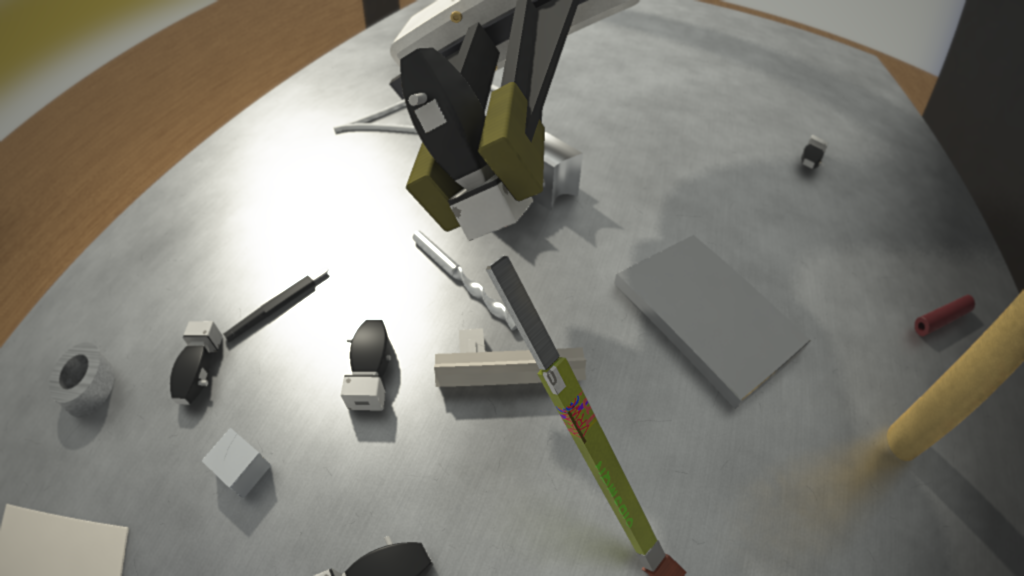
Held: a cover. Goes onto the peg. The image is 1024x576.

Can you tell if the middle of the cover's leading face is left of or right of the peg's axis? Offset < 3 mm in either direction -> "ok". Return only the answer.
Right

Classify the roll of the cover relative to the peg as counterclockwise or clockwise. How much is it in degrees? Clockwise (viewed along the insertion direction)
Counterclockwise, 31°

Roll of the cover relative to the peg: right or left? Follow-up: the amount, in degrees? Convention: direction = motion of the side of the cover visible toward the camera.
Right, 31°

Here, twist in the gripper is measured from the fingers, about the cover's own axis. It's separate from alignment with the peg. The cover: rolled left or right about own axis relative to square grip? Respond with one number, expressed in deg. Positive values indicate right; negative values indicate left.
0

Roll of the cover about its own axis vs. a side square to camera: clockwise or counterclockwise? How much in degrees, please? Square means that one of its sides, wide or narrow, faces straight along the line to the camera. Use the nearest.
Clockwise, 24°

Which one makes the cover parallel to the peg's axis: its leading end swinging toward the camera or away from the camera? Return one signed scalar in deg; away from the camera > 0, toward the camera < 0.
+1

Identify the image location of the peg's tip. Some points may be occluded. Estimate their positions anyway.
(495, 260)

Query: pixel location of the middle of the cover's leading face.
(502, 220)

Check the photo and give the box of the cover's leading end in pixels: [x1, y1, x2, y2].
[467, 200, 534, 242]

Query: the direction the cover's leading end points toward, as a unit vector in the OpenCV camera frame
[0.44, 0.85, 0.30]

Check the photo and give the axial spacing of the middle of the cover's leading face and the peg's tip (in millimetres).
8.7 mm

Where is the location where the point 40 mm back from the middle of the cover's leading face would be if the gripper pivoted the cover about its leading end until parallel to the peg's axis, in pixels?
(424, 73)

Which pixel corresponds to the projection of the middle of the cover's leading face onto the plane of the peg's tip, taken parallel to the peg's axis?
(518, 251)
